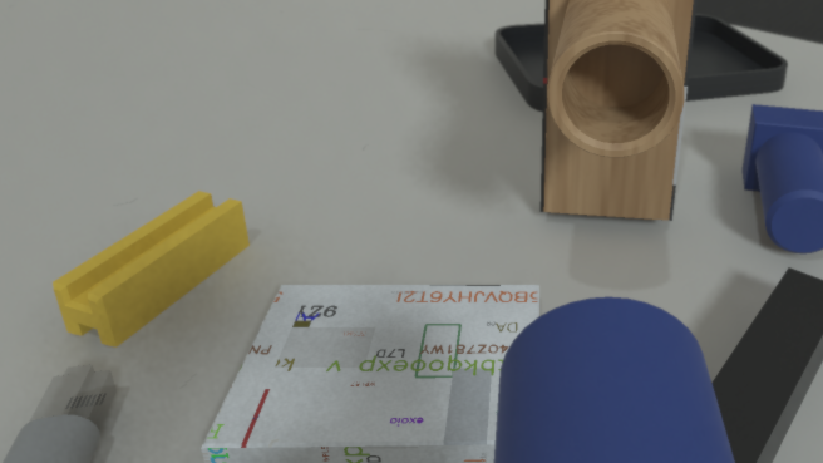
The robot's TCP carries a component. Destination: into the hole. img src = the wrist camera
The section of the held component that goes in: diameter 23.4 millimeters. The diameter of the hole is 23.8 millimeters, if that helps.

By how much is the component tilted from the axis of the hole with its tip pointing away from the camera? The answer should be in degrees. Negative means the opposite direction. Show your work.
If it were straight, the component would be seen about 44° from end-on
It's seen about 43° from end-on
Its rear end leans 44 - 43 = 1° towards the camera, so its tip points away from the camera
Final answer: 1

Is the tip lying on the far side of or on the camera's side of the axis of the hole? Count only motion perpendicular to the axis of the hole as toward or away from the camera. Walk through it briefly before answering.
Tip at (601, 370), hole at (615, 97)
Gap along the axis ≈ 84.5 mm
Pushed straight in, it lands at (613, 88)
Its miss has a component of 9.2 px towards the camera
Scale that way ≈ 4.22 px/mm
Offset = 9.2 / 4.22 = 2.2 mm
Final answer: camera's side

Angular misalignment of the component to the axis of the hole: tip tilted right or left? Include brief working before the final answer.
Tip at (601, 370)
10 mm back along its center line: (609, 439)
If it were straight, that would be at (599, 441)
The difference has a component of 10.3 px right
At about 9.72 px/mm, that's 10.3 / 9.72 = 1.1 mm
Its rear end leans asin(1.1 / 10) = 6° that way, so its tip points left
Final answer: left
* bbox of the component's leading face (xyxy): [515, 300, 688, 434]
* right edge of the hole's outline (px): (669, 99)
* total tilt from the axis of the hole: 6°
